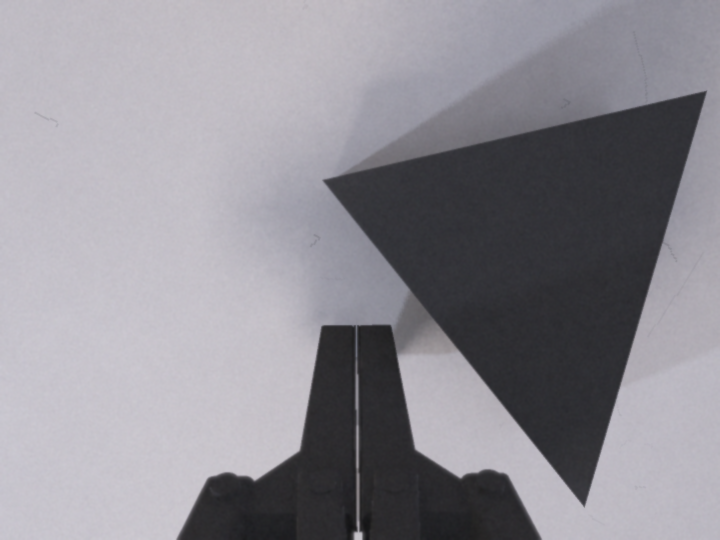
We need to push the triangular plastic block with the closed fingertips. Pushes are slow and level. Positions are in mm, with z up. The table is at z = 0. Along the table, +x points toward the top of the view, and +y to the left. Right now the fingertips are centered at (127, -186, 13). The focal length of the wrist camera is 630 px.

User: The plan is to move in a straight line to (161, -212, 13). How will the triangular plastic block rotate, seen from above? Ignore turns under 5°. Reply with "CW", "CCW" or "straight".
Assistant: CW

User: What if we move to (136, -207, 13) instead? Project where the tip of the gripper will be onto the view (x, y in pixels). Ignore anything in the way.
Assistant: (443, 327)
